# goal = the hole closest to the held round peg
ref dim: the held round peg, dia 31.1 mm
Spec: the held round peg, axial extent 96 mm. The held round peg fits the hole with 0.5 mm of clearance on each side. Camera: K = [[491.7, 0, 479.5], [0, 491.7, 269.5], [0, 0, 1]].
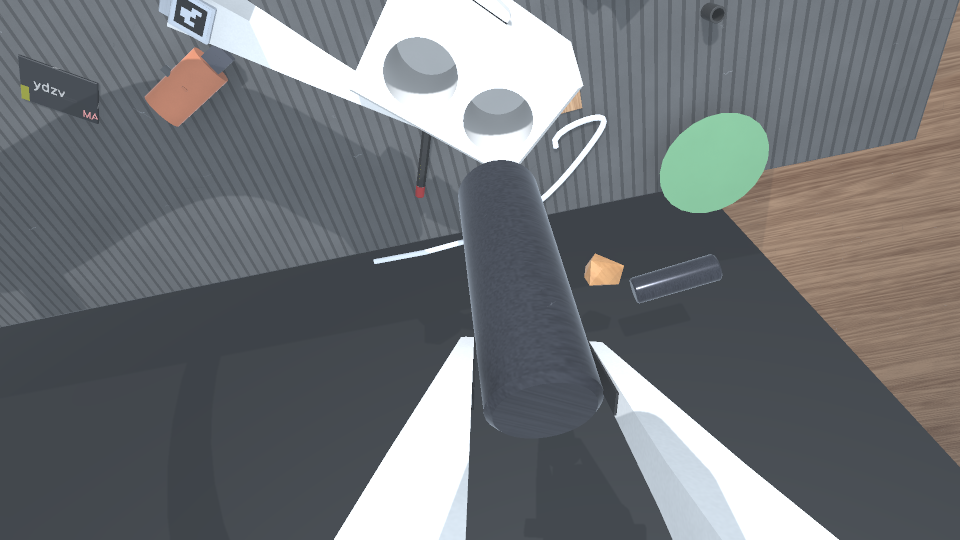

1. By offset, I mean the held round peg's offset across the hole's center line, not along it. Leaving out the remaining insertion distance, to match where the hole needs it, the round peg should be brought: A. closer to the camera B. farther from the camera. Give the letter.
A

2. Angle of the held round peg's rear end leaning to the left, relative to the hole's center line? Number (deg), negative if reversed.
-7

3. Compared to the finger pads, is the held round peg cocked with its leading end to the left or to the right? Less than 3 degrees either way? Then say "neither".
Left
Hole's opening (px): [498, 122]
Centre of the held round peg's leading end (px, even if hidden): [497, 191]
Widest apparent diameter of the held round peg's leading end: 69 px
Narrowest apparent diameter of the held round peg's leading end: 56 px
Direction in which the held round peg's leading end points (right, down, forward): [-0.10, -0.70, 0.71]
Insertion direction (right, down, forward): [0.02, -0.71, 0.71]
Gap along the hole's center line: 50.0 mm
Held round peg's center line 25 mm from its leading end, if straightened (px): [497, 233]
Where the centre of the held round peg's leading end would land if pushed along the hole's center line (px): [497, 127]
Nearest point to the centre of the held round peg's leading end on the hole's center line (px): [498, 185]
